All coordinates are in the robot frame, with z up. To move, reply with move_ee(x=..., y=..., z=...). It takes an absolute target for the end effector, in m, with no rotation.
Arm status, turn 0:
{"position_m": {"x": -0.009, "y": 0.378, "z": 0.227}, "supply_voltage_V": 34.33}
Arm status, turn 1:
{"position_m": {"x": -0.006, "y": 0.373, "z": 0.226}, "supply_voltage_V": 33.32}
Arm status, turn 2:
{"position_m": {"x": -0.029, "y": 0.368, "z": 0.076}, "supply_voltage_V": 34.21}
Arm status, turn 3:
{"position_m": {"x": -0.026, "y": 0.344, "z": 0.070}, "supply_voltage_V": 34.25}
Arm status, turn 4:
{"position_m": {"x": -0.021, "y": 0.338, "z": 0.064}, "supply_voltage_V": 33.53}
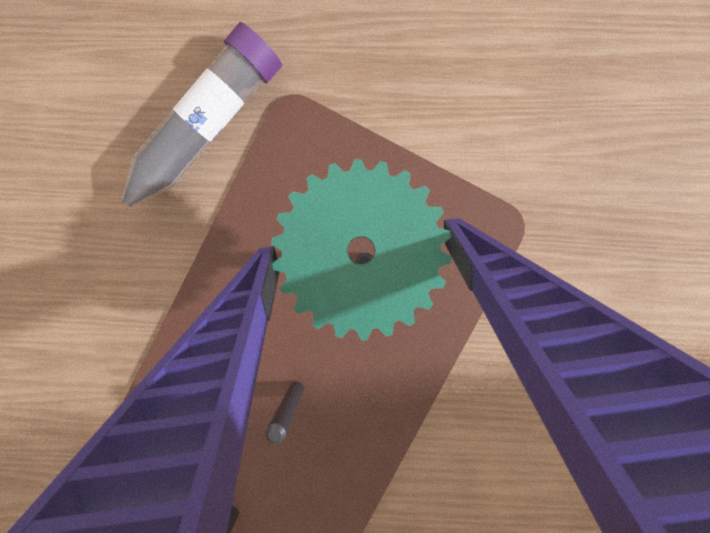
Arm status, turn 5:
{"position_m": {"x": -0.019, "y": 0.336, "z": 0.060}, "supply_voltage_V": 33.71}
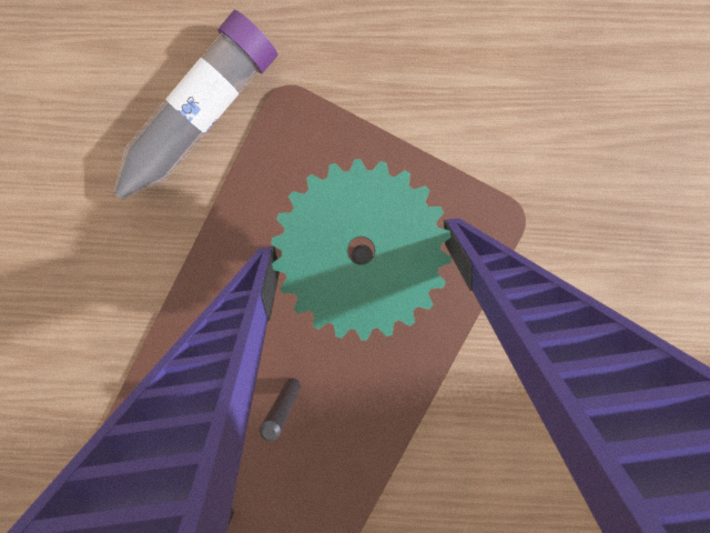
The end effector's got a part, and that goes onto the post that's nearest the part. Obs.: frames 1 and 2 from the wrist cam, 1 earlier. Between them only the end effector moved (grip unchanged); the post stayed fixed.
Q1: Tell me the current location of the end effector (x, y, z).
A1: {"x": -0.019, "y": 0.336, "z": 0.060}

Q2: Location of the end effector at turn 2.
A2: {"x": -0.029, "y": 0.368, "z": 0.076}

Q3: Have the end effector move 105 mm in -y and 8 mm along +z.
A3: move_ee(x=-0.019, y=0.231, z=0.068)
